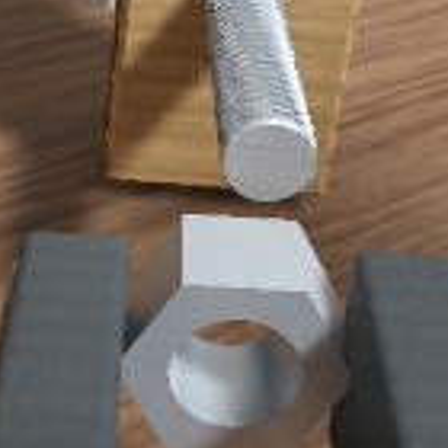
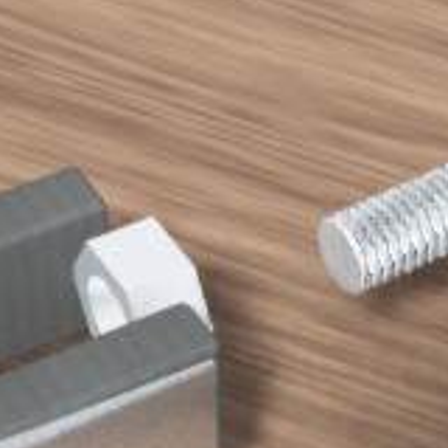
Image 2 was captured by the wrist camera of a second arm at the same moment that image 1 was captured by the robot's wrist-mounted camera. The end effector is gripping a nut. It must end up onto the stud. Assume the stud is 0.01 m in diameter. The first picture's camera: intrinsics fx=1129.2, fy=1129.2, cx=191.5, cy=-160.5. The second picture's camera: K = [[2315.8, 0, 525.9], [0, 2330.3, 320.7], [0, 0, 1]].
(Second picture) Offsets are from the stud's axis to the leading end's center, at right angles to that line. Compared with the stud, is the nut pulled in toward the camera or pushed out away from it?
Pushed out
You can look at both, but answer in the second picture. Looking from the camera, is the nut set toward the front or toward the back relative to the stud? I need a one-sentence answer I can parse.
It is set toward the back.
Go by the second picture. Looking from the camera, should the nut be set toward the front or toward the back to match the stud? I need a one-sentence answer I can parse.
It should be set toward the front.
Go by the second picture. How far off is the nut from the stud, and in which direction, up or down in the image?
3.9 mm up
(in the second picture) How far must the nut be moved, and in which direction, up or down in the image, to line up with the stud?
3.9 mm down
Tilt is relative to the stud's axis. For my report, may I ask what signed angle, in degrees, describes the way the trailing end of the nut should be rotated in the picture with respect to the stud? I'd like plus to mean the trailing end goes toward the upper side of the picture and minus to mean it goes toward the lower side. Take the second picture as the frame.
-2°
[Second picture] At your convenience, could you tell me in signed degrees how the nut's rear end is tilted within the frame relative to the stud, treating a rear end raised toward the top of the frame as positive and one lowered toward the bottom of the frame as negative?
+2°
